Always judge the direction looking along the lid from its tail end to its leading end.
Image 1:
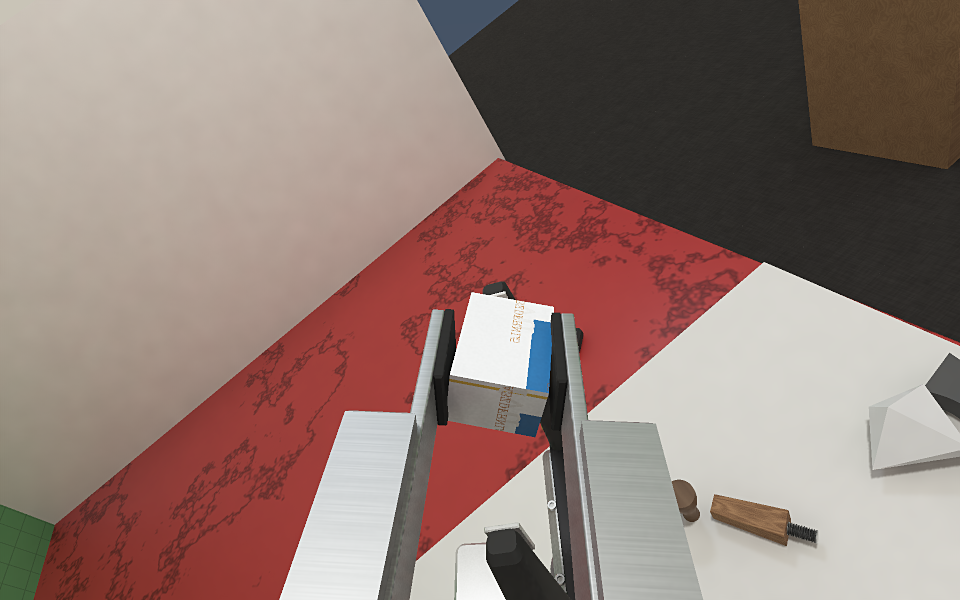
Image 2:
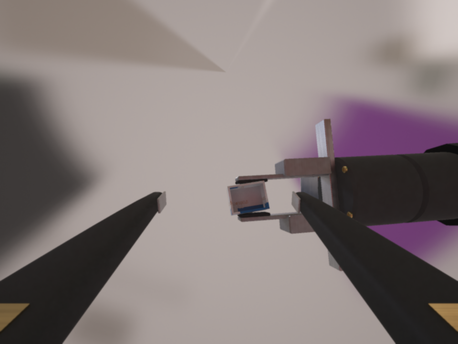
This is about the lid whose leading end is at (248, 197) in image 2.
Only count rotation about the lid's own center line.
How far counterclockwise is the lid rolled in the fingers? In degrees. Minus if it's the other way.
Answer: -5
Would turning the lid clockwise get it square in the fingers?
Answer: No
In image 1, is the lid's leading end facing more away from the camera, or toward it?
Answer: Away
